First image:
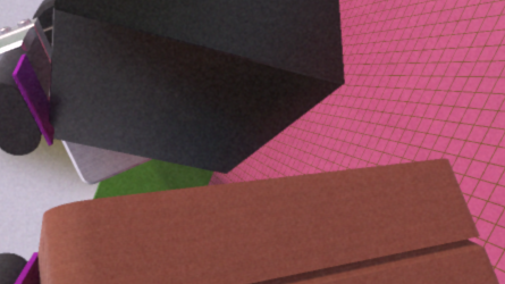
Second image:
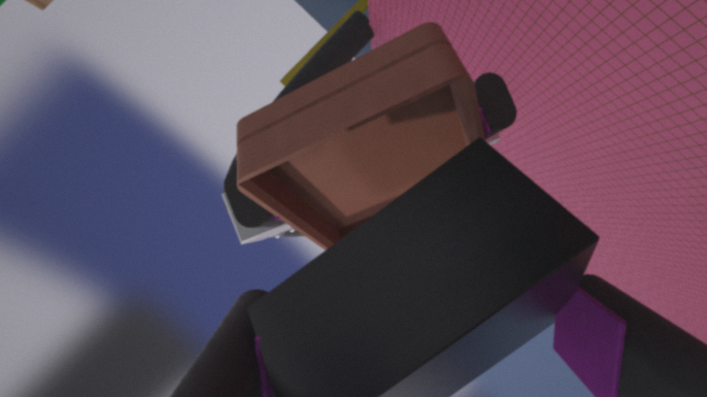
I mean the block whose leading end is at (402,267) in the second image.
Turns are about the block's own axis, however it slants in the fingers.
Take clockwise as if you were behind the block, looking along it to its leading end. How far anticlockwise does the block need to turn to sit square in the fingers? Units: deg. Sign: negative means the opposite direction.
-23

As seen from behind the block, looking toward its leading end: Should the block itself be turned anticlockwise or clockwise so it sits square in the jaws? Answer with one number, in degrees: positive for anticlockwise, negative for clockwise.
-23

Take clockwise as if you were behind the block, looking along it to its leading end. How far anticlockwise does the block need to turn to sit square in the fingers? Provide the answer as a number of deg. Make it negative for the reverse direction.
-23
